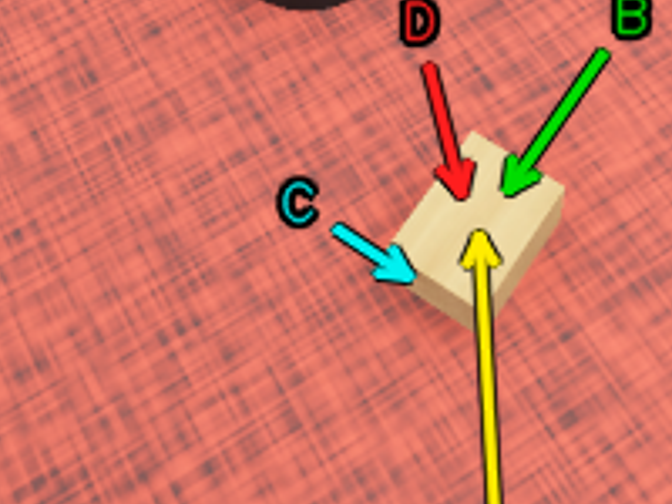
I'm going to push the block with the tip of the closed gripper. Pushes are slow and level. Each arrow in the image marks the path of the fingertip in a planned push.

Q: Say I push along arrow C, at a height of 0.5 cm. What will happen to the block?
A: It slides, and turns counterclockwise by about 30° (seen from above).
